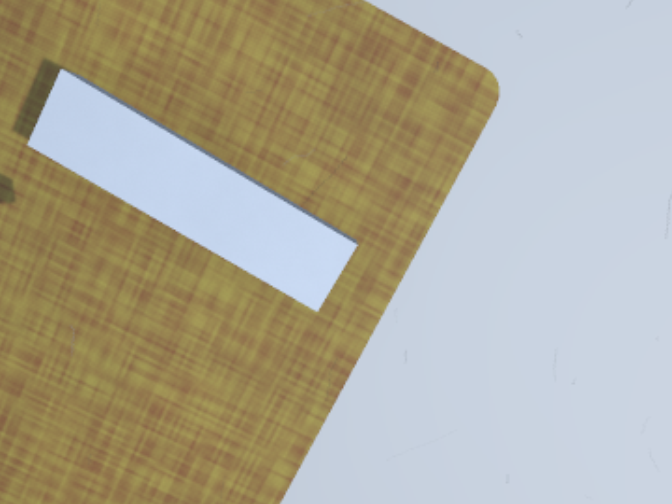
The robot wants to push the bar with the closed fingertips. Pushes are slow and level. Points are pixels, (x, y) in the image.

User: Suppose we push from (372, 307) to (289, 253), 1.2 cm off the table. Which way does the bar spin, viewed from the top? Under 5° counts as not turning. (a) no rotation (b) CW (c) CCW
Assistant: a
